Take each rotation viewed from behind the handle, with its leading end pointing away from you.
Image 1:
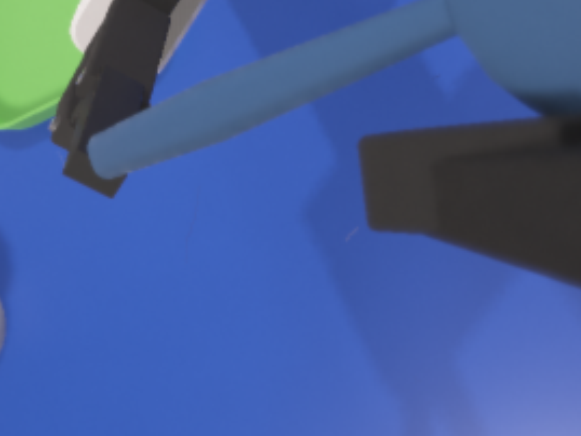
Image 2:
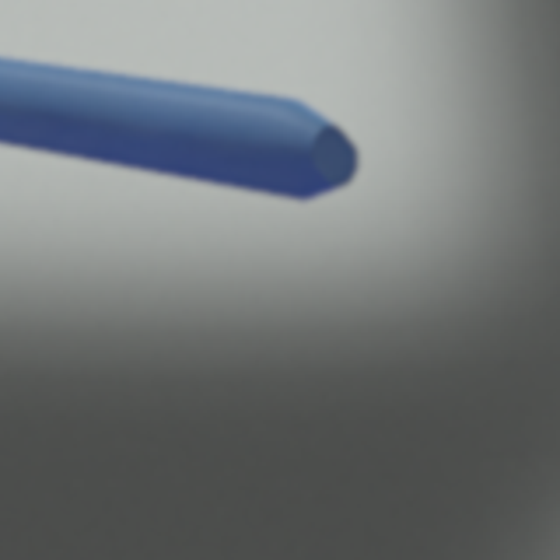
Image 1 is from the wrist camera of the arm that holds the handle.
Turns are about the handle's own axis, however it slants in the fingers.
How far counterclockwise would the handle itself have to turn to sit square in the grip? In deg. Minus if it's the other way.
-11
